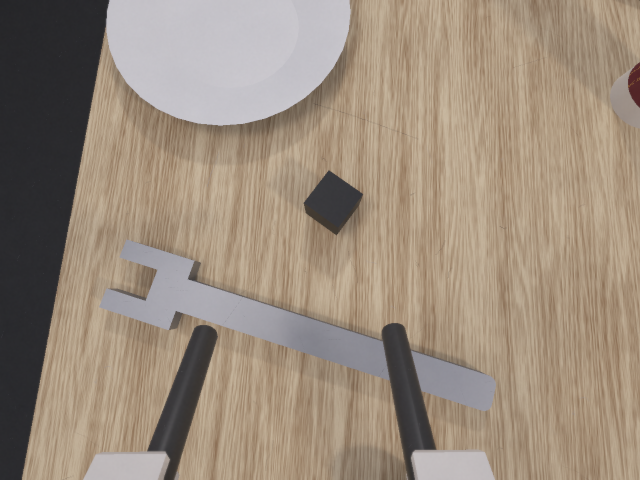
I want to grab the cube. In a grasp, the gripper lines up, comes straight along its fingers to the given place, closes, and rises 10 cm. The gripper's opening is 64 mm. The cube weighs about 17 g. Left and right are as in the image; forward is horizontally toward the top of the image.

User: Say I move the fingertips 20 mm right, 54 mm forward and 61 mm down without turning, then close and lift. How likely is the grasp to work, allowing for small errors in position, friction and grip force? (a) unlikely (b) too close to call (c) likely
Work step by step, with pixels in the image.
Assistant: Open fingertips: (287, 228) and (395, 226)
Their height above the table: 35 mm
Way in: clear.
Between the pads: nothing. They close 7 mm short of it.
Answer: a

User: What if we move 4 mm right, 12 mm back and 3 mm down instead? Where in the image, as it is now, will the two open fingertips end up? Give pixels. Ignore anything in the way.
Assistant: (229, 364) and (391, 363)

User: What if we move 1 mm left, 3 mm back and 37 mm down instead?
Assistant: (238, 330) and (366, 329)
